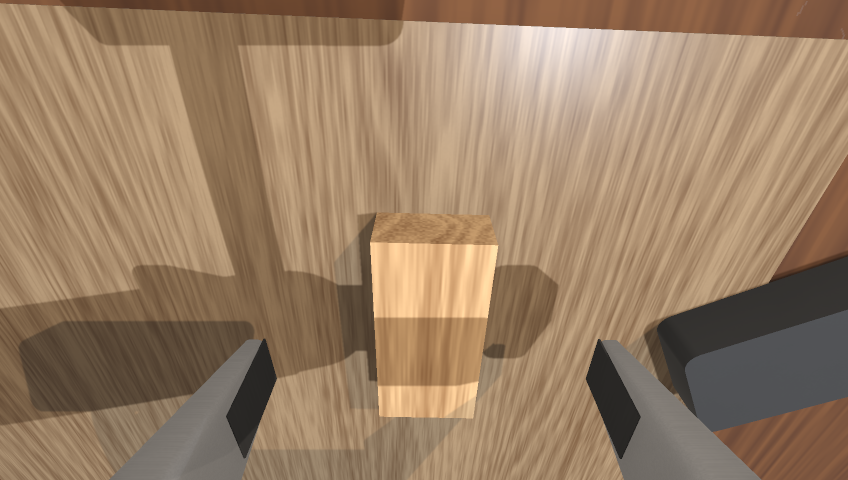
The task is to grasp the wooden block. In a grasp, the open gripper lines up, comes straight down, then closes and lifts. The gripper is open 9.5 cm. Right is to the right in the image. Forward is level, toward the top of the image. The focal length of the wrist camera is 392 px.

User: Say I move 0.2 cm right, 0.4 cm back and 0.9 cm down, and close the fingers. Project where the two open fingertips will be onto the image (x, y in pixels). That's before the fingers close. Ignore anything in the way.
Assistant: (291, 346) and (585, 346)

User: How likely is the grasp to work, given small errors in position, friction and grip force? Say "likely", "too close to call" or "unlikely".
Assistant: too close to call
